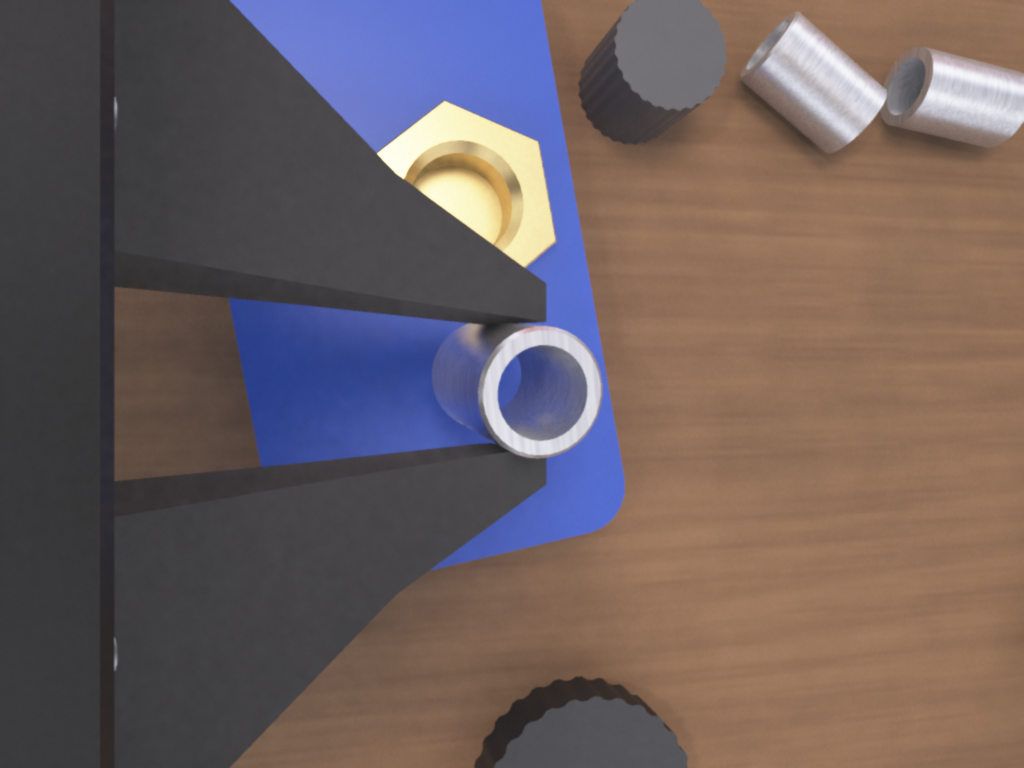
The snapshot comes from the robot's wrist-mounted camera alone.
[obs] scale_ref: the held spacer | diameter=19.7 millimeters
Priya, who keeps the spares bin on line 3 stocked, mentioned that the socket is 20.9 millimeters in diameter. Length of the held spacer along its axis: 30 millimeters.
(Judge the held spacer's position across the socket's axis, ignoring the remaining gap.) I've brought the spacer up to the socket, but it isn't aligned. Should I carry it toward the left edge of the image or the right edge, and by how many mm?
The left edge, 2 mm
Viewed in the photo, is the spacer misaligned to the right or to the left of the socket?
Right
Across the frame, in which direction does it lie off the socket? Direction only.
right
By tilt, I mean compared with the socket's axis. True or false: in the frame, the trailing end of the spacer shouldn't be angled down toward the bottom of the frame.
True
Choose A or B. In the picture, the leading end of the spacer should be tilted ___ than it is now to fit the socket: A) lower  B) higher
A
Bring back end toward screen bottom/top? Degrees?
Toward screen top, 6°
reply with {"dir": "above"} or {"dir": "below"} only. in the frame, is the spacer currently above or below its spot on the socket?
{"dir": "below"}
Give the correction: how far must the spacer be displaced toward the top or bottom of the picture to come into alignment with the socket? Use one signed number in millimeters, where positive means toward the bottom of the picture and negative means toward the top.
-34 mm
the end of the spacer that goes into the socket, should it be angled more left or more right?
right
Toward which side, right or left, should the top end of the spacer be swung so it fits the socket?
left
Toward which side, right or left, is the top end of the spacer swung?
right
